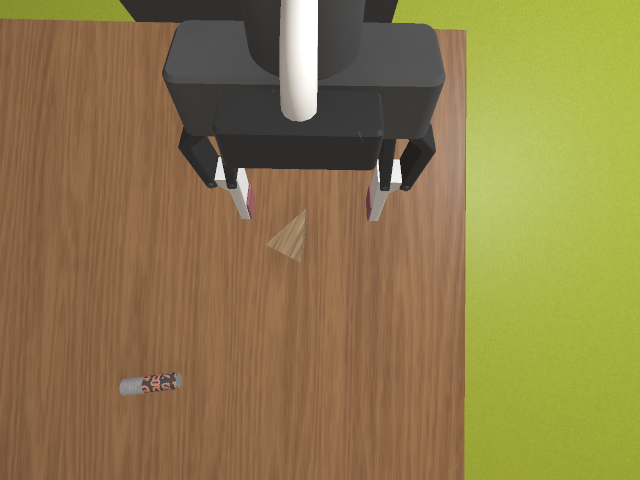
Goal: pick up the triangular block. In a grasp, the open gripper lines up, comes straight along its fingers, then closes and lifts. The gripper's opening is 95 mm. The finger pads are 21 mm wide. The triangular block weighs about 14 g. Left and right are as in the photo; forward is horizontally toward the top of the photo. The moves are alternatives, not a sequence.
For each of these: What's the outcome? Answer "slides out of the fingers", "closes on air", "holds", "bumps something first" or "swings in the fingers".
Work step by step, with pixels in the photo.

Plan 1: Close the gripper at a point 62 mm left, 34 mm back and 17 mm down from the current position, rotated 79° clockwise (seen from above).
Open fingertips: (232, 197) and (249, 303)
Their height above the table: 18 mm
Way in: clear.
Between the pads: nothing. They close 5 mm to the side of it.
Answer: closes on air

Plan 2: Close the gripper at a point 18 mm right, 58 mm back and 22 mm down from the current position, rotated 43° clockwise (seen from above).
Open fingertips: (292, 240) and (368, 314)
Their height above the table: 13 mm
Way in: a finger hits the triangular block at (304, 220).
Answer: bumps something first
